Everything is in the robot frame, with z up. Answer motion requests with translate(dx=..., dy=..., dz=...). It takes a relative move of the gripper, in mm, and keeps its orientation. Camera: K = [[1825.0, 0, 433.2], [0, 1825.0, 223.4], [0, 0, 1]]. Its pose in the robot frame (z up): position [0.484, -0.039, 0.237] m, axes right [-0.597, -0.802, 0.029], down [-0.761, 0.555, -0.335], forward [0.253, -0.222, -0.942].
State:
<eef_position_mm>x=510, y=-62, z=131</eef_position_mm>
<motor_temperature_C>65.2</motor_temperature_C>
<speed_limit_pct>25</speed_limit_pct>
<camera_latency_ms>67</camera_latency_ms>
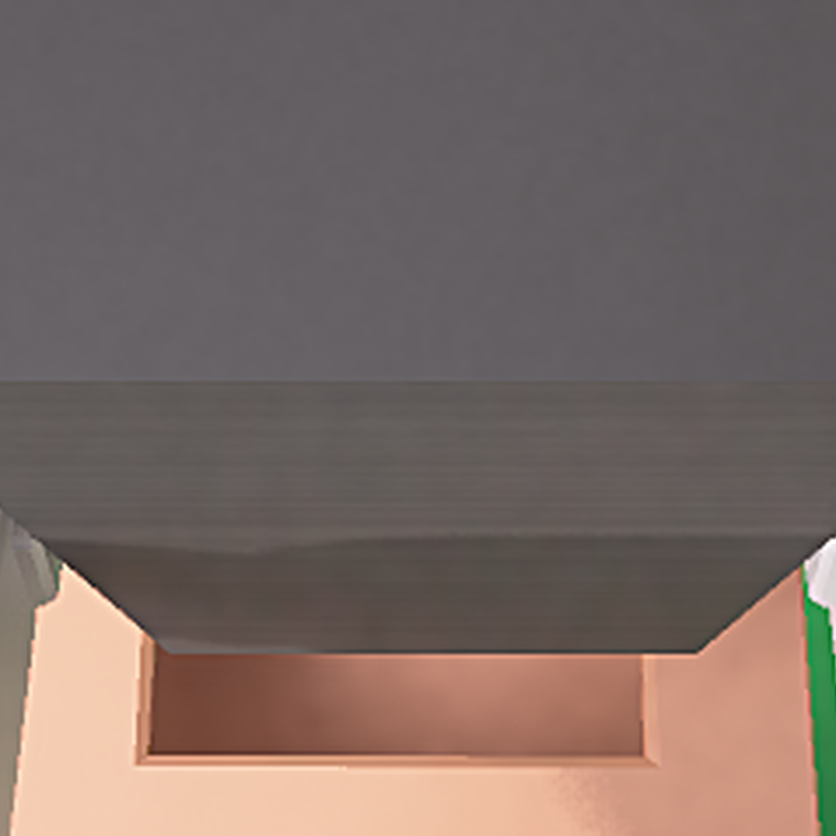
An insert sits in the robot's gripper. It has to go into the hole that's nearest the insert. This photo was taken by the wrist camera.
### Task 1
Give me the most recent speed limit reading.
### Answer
25%

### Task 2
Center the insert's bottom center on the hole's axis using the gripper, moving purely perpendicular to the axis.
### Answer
translate(dx=-1, dy=4, dz=0)

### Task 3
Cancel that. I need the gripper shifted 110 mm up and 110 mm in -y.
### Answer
translate(dx=0, dy=-110, dz=110)
